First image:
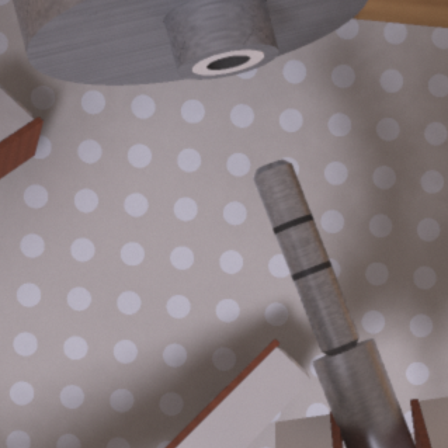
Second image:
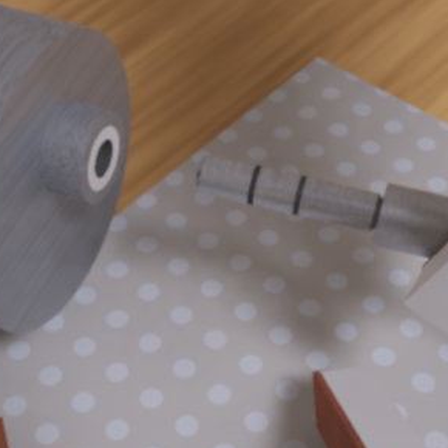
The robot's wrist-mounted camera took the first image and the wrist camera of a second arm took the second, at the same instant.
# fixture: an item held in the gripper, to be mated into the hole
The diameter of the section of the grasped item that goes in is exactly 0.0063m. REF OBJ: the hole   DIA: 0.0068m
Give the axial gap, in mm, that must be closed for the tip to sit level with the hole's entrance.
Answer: 16 mm
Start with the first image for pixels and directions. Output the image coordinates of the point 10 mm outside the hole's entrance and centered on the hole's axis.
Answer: (244, 127)
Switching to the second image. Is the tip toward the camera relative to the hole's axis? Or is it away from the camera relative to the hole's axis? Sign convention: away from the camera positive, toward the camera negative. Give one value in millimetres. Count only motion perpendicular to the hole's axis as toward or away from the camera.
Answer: 1
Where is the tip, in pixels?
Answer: (199, 172)
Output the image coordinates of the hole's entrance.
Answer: (103, 158)
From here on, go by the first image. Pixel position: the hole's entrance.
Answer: (228, 62)
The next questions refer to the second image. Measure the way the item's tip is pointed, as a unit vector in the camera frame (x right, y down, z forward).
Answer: [-0.96, -0.25, 0.13]
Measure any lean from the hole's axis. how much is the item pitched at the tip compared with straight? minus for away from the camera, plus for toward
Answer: +7°
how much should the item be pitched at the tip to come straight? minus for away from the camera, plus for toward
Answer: -7°
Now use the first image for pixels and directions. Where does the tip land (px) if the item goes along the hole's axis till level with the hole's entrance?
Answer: (242, 57)
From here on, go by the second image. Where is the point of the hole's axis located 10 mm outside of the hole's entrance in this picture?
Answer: (157, 174)
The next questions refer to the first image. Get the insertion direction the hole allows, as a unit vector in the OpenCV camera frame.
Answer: [-0.24, -0.97, -0.04]
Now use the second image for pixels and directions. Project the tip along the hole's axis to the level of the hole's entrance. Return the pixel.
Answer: (109, 145)
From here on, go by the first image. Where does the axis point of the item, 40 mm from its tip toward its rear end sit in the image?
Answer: (366, 410)
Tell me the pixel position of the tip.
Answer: (270, 164)
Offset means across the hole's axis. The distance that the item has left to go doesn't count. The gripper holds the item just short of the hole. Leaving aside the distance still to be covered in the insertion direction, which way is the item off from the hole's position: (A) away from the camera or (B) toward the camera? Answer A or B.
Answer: B
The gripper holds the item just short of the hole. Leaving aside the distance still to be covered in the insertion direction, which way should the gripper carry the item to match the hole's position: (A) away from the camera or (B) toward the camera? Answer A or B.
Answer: A
